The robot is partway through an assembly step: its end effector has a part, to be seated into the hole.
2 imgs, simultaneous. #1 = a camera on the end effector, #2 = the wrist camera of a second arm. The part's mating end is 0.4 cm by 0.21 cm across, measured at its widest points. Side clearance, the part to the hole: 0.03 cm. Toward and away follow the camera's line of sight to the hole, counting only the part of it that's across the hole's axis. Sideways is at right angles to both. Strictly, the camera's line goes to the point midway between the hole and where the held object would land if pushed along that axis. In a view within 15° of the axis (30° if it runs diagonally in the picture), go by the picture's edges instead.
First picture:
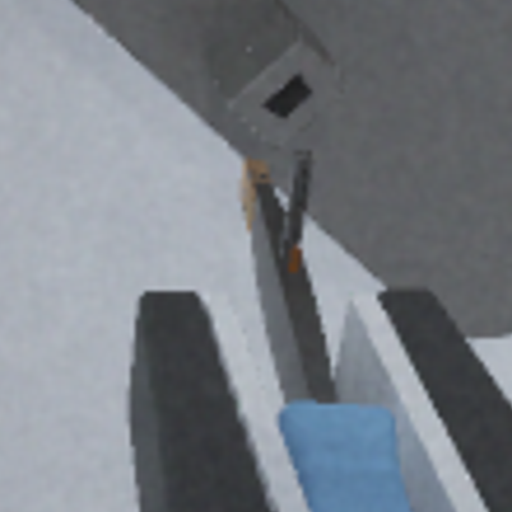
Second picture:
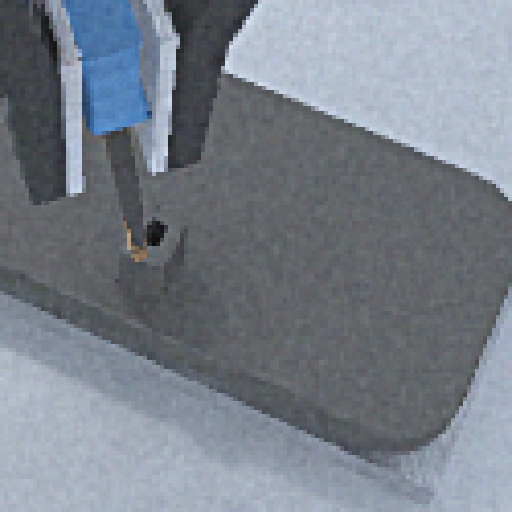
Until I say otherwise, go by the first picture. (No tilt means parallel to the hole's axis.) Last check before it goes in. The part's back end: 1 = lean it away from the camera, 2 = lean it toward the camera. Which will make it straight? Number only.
1

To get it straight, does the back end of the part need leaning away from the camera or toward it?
Away from the camera

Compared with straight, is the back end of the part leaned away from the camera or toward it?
Toward the camera

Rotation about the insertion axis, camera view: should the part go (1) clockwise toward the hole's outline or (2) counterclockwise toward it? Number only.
1

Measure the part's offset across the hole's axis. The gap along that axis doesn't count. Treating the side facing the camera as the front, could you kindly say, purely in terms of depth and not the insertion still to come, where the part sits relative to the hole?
Behind it

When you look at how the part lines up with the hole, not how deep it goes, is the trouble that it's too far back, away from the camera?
Yes

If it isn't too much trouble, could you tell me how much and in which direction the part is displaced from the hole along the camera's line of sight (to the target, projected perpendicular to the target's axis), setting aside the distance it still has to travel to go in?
2.0 mm away from the camera

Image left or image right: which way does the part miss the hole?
Image left

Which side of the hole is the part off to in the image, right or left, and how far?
Left, 6.4 mm

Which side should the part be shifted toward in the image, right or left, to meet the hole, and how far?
Right, 6.4 mm

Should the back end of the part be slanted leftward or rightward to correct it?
It should be slanted rightward.

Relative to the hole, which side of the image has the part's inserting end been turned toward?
Right
